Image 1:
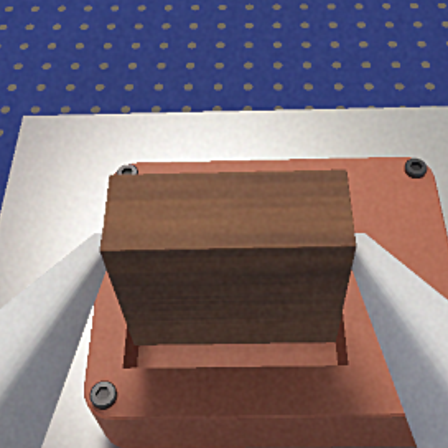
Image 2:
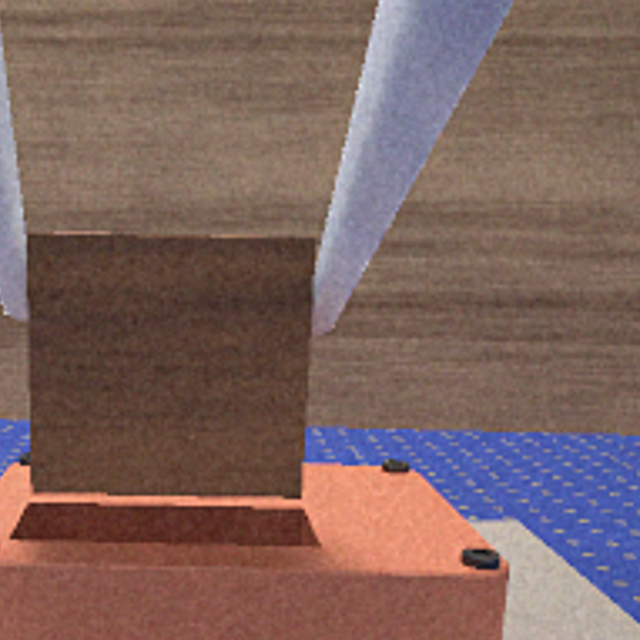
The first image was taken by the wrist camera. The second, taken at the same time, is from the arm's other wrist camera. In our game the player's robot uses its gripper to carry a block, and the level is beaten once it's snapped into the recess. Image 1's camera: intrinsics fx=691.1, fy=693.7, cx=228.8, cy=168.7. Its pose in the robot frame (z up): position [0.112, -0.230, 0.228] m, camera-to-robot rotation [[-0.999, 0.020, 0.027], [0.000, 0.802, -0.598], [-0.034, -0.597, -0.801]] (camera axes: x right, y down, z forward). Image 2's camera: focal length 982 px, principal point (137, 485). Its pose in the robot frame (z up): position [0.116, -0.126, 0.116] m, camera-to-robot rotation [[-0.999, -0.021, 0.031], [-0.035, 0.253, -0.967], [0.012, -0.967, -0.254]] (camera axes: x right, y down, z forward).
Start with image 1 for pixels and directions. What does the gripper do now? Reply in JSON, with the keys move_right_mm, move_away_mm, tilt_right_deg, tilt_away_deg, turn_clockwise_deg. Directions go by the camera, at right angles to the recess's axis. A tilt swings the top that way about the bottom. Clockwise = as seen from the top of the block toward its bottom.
{"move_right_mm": -0.1, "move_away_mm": 1.2, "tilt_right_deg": 0, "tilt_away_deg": 0, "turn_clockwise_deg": 0}
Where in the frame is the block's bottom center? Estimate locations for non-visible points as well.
(234, 309)
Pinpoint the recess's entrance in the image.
(234, 318)
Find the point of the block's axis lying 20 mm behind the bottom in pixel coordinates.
(231, 270)
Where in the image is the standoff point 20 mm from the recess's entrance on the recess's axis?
(232, 282)
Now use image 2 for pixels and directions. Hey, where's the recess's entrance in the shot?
(164, 523)
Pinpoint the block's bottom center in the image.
(166, 483)
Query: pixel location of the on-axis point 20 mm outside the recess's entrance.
(166, 419)
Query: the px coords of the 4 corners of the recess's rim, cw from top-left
(28, 501), (303, 507), (321, 547), (8, 540)
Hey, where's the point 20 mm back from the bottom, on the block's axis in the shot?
(168, 377)
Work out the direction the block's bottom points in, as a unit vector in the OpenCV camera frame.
[-0.01, 0.97, 0.25]
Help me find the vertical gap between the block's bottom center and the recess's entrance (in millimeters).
8
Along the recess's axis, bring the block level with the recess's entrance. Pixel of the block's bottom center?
(165, 524)
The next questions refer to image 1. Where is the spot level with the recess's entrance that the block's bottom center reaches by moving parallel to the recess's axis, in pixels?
(235, 323)
